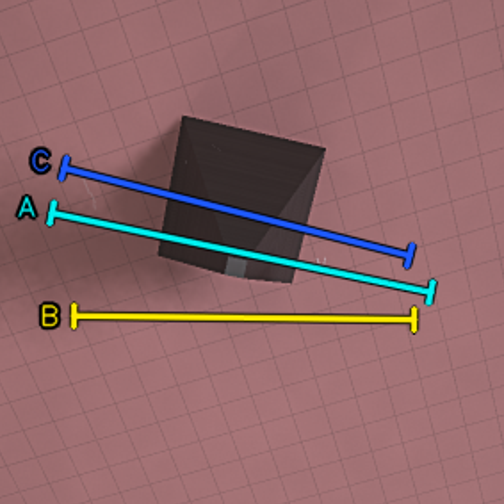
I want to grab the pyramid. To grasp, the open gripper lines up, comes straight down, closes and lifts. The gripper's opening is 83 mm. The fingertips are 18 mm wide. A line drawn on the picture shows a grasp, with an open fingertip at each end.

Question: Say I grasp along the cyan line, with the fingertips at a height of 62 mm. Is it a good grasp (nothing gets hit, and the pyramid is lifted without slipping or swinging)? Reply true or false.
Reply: true
